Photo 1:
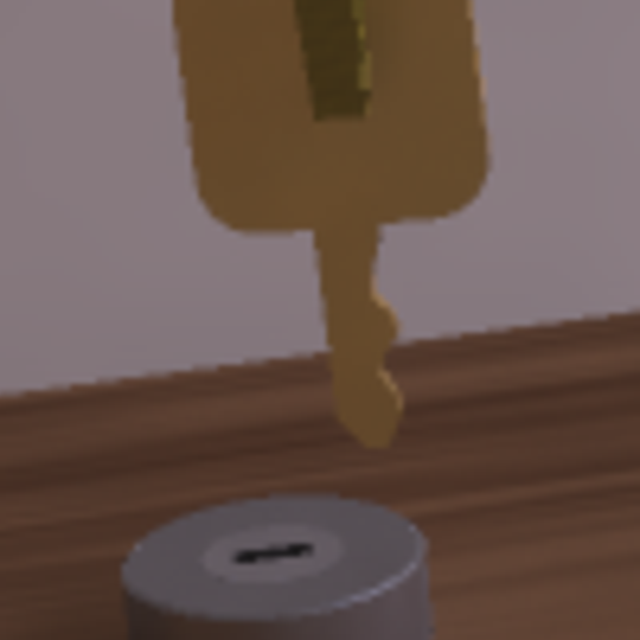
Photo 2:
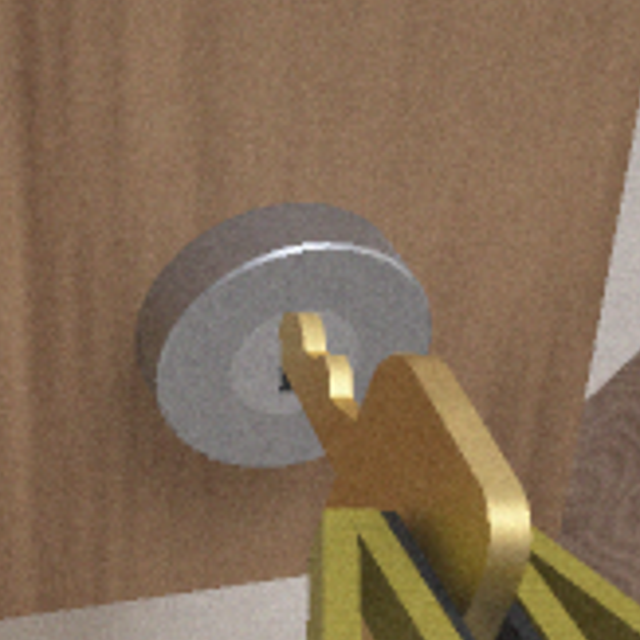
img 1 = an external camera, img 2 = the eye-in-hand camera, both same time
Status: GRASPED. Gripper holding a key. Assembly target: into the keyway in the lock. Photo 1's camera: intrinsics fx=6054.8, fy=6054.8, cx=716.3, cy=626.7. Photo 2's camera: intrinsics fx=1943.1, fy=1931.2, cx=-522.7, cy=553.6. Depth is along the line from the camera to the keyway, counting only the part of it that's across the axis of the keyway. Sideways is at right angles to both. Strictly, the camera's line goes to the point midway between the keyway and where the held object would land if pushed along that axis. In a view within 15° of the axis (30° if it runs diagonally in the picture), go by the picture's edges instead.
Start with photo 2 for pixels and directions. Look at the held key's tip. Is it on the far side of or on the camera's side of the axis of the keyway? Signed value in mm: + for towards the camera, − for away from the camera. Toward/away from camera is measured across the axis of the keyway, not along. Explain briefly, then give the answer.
Photo 2: tip at (291, 320), keyway at (294, 362)
Photo 1: tip at (378, 443), keyway at (272, 553)
Let g be the gap along the axis, d the offset away from photo 2's camera, and s the offset to the right in photo 2
s ≈ 1.8 mm
In photo 2 it looks -3.6 mm out along the axis: 0.63 g + 0.78 d - 0.01 s = -3.6
In photo 1 it looks 8.7 mm out along the axis: 0.92 g - 0.2 d - 0.33 s = 8.7
Solving: g = 7.7 mm, d = -10.8 mm
=> +10.8
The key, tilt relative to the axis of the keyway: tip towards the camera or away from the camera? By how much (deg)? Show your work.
If it were straight, the key would be seen about 38° from end-on
It's seen about 39° from end-on
Its tail end leans 39 - 38 = 1° away from the camera, so its tip points towards the camera
=> towards, 1°
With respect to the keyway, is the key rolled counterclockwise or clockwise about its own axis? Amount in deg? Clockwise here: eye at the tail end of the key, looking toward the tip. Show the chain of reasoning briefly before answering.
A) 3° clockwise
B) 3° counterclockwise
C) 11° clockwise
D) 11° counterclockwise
Across its tip, its midline runs from (281, 319) to (302, 320)
Matched to the keyway, that would run from (281, 321) to (302, 318)
So it's rolled about 11° clockwise
=> C
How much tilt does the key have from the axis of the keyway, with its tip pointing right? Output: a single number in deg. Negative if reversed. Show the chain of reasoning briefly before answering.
Tip at (291, 320)
20 mm back along its center line: (359, 449)
If it were straight, that would be at (368, 443)
The difference has a component of 10.8 px left
At about 12.76 px/mm, that's 10.8 / 12.76 = 0.8 mm
Its tail end leans asin(0.8 / 20) = 2° that way, so its tip points right
=> +2
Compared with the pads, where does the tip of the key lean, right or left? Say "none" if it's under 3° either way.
none
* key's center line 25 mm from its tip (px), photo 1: (343, 171)
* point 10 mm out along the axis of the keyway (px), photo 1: (261, 448)
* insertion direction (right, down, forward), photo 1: [0.07, 0.91, 0.41]
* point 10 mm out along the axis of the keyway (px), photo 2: (328, 419)
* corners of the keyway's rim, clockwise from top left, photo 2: (283, 335), (309, 330), (305, 389), (279, 393)
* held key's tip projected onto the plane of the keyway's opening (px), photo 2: (265, 278)
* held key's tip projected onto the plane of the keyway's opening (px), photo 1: (386, 523)
